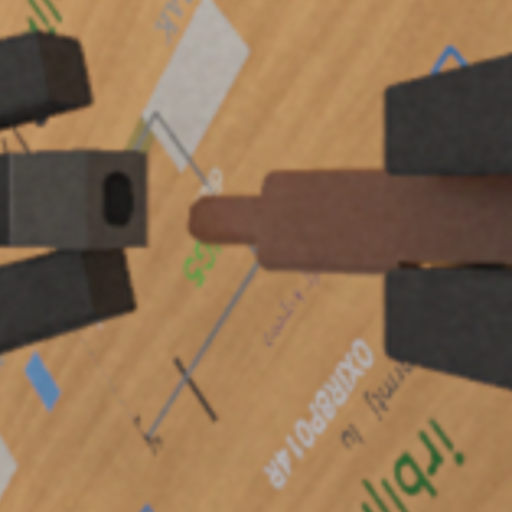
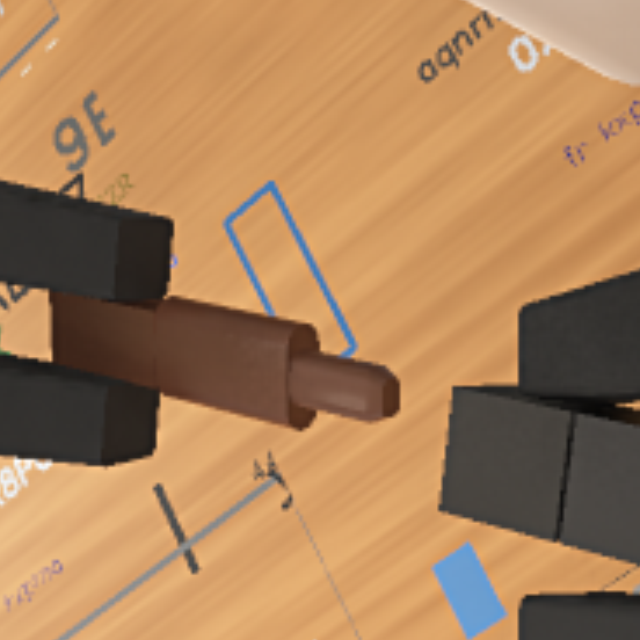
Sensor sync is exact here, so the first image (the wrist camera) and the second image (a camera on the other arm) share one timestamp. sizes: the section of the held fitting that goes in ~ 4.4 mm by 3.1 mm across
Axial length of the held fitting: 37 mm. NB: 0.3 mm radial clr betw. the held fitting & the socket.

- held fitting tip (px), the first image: [197, 220]
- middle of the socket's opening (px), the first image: [117, 199]
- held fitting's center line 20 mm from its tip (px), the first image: [374, 221]
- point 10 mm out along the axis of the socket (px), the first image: [196, 197]
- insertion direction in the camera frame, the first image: [-0.76, 0.00, 0.65]
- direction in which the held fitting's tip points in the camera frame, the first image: [-0.75, -0.01, 0.66]
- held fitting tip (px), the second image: [391, 397]
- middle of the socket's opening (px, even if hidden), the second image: [478, 446]
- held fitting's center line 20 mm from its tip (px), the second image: [204, 354]
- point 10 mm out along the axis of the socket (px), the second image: [373, 421]
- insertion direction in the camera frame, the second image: [0.77, 0.21, -0.60]
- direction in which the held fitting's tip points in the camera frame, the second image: [0.78, 0.22, -0.59]
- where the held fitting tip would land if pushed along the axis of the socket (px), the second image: [488, 419]
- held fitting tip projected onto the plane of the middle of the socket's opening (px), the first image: [124, 220]
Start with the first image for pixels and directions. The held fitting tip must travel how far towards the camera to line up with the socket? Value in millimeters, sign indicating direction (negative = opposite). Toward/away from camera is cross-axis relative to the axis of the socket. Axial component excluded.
0.8
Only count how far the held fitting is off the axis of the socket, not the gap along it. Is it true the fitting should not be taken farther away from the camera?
Yes
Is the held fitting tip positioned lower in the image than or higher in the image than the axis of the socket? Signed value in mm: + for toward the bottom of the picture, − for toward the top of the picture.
1.9
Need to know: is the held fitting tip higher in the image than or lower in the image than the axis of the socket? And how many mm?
1.9 mm lower
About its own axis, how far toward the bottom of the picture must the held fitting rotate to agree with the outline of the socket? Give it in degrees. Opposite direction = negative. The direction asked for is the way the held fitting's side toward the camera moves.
8
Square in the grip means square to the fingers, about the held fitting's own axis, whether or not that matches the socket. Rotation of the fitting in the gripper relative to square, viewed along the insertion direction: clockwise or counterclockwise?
Clockwise
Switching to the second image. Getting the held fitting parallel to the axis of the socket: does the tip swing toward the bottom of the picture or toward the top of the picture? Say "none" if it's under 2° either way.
none
